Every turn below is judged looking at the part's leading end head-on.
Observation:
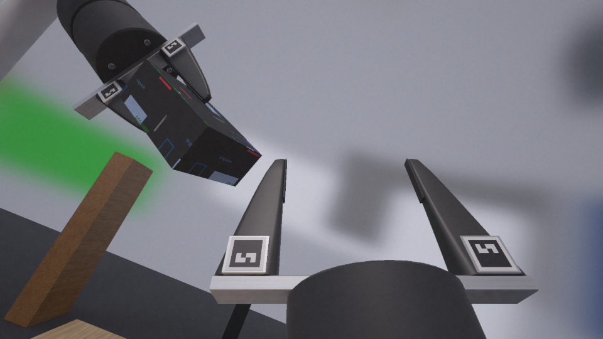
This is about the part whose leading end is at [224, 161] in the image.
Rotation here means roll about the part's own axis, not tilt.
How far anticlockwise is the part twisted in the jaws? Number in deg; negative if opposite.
16
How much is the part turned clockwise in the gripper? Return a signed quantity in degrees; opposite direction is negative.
-16
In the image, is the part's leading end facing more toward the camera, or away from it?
toward
